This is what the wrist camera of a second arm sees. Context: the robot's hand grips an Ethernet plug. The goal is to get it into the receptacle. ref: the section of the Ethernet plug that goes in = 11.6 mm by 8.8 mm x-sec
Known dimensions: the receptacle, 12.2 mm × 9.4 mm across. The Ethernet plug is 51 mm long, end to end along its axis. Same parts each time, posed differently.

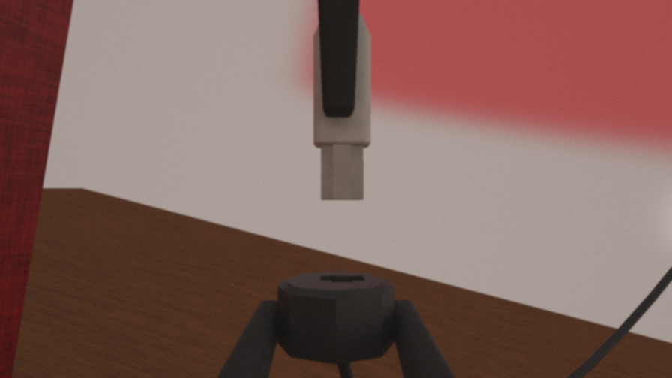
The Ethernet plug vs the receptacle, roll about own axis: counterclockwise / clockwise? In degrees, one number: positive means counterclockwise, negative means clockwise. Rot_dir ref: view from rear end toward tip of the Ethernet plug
0.0
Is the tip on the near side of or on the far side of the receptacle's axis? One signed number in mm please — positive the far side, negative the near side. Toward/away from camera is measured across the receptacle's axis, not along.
0.0
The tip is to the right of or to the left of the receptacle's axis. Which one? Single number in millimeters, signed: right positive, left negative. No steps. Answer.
0.0
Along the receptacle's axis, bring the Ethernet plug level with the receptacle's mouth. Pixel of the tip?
[342, 278]

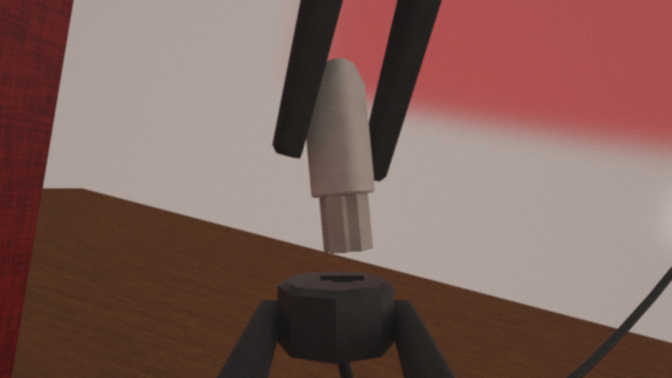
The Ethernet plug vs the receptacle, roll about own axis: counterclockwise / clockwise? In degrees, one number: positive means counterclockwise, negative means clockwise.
-31.1
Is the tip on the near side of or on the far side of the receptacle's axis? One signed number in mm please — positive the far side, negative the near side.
-3.5
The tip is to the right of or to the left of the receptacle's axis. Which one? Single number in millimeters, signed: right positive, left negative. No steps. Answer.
1.8
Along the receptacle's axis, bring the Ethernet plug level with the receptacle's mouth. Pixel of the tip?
[348, 280]

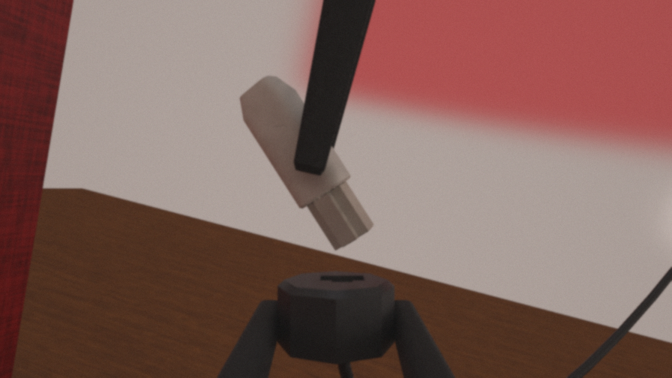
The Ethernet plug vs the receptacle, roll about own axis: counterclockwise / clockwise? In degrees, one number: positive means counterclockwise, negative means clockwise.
-21.7
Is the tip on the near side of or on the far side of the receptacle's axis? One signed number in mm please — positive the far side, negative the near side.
2.1
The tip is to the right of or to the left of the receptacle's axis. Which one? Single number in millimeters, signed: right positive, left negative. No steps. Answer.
3.6
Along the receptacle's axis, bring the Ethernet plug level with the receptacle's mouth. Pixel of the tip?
[355, 276]

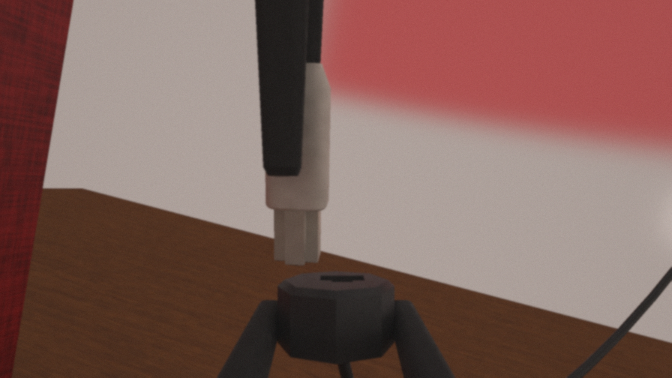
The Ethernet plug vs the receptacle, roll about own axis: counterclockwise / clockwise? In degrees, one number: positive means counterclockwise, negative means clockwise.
-4.3
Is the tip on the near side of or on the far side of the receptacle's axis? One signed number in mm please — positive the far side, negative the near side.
-2.2
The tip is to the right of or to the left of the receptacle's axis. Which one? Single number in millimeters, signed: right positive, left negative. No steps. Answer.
-12.1
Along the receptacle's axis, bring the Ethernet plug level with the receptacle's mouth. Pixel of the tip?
[297, 279]

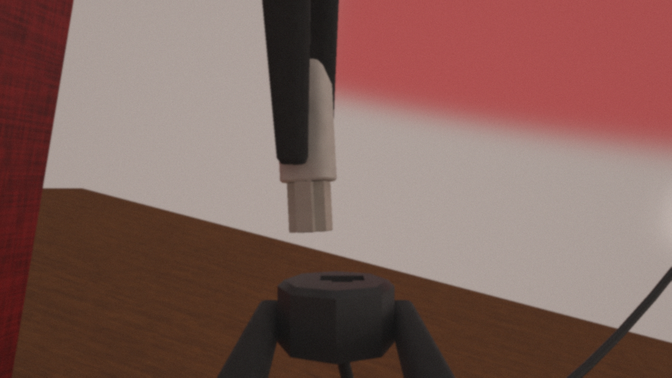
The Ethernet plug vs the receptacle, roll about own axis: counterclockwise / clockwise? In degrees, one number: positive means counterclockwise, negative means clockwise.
-16.4
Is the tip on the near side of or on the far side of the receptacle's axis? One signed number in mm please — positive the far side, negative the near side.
9.8
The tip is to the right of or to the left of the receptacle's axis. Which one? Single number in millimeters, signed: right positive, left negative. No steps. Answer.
-8.9
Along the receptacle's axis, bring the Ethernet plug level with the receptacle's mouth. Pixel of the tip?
[311, 272]

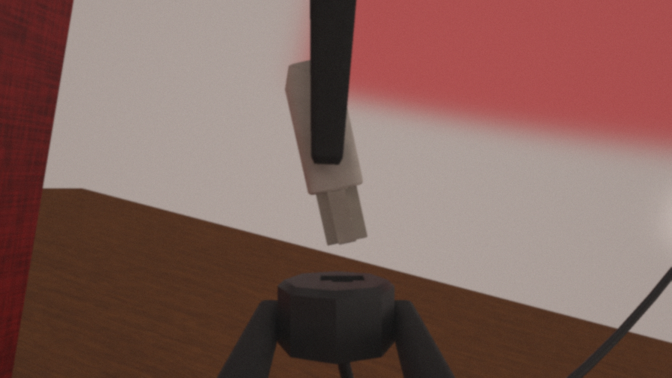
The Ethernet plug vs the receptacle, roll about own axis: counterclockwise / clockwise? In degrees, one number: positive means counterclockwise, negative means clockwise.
-1.1
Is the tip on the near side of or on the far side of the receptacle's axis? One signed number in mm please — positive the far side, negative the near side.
4.3
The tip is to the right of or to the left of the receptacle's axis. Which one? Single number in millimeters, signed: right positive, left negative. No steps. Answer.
1.5
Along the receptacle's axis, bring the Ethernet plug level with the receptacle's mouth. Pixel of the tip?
[347, 275]
